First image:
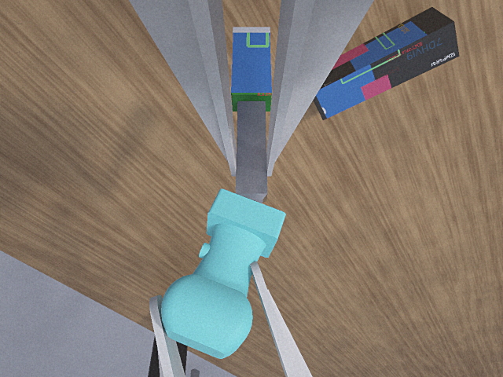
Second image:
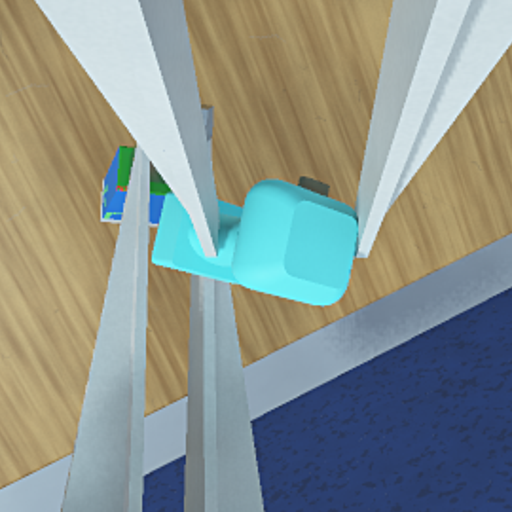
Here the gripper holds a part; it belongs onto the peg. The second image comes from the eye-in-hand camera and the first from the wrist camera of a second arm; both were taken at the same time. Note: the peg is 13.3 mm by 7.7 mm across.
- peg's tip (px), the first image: (251, 201)
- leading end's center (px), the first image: (249, 212)
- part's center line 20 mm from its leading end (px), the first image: (225, 270)
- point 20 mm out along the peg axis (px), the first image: (251, 247)
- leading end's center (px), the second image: (200, 238)
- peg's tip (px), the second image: (187, 114)
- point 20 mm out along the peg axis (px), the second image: (207, 84)
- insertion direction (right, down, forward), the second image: [-0.32, 0.12, 0.94]
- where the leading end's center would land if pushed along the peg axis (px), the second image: (182, 252)
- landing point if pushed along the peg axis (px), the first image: (249, 161)

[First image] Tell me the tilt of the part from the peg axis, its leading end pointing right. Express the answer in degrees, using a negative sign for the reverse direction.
+19

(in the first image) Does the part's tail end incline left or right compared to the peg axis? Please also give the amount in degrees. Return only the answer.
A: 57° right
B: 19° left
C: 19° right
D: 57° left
B

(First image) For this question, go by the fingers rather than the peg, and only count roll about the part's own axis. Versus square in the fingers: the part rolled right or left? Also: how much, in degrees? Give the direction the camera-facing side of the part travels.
15° right

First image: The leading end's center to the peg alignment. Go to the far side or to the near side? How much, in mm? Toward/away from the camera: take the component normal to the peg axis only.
33.2 mm to the far side

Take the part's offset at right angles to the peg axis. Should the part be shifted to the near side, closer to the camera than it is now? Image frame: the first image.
No

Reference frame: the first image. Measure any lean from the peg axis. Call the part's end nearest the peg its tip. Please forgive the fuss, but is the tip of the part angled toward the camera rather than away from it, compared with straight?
No

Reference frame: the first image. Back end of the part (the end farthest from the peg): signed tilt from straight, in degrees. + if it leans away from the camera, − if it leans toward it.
-10°

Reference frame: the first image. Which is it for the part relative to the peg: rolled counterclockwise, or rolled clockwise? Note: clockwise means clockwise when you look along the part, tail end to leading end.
clockwise

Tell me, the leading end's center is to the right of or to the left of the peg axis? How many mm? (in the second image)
0.6 mm left

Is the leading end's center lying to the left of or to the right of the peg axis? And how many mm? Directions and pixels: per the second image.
0.6 mm left
